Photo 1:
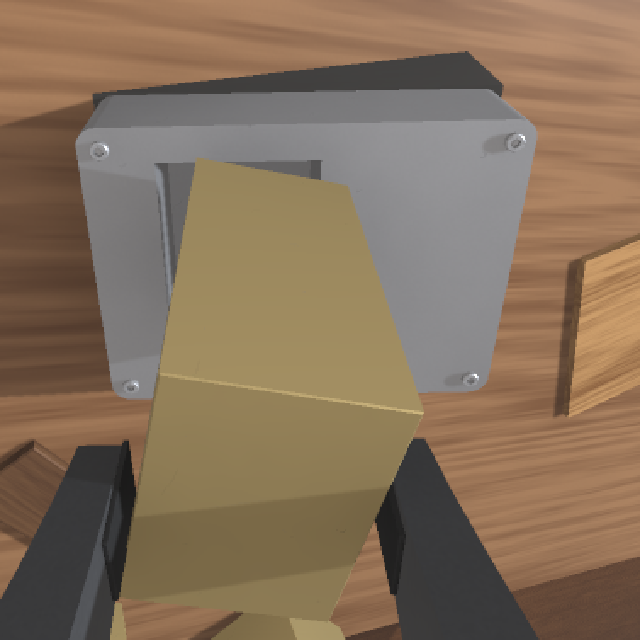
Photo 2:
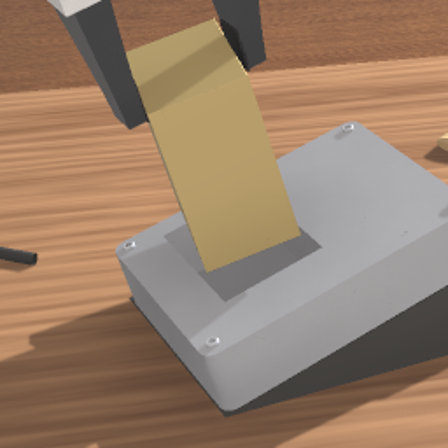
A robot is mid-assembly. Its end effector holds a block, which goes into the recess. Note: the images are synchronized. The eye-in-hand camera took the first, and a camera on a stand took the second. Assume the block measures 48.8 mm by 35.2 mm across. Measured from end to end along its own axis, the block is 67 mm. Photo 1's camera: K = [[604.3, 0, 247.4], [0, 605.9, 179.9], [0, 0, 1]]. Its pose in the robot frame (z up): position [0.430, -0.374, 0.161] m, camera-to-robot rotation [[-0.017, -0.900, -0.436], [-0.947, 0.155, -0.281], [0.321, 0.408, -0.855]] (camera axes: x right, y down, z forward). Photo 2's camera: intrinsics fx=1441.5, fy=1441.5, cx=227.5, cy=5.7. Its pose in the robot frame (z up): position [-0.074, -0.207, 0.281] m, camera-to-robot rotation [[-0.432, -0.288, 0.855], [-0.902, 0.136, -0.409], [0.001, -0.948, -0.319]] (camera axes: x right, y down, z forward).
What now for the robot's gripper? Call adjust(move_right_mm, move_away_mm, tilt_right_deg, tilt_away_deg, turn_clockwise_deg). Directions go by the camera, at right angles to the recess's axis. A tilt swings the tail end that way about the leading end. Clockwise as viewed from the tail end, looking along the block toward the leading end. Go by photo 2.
adjust(-1.6, -4.2, 0, 1, -13)
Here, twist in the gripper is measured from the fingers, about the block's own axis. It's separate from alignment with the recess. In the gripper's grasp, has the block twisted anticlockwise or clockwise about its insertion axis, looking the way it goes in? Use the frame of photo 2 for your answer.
Clockwise
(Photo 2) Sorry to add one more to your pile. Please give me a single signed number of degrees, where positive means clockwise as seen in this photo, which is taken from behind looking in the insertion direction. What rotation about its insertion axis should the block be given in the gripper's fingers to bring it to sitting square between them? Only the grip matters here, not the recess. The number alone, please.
-13
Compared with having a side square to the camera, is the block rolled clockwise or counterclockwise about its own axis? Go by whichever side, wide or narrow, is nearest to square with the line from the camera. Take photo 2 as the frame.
counterclockwise
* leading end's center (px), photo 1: (251, 259)
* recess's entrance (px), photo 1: (240, 256)
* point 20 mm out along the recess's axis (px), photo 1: (240, 304)
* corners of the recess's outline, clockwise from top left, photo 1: (154, 163), (321, 160), (314, 336), (170, 339)
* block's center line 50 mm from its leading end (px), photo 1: (253, 423)
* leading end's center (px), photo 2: (237, 218)
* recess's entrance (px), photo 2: (240, 241)
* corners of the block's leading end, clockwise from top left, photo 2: (177, 202), (264, 168), (301, 235), (206, 273)
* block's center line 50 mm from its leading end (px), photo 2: (196, 104)
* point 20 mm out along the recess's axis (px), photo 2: (224, 196)
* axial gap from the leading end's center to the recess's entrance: 7 mm
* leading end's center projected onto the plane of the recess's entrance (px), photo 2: (242, 233)
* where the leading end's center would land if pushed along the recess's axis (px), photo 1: (250, 244)
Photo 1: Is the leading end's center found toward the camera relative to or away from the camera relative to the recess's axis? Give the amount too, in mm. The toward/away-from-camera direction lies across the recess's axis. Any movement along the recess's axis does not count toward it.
toward, 4 mm
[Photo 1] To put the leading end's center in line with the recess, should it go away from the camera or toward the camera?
away
